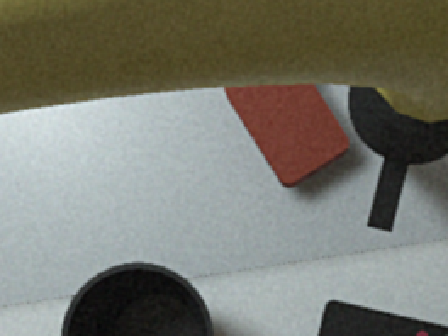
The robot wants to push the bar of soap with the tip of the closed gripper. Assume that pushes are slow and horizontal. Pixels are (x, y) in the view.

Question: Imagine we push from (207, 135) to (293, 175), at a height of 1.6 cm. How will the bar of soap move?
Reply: It slides, and turns counterclockwise by about 15° (seen from above).
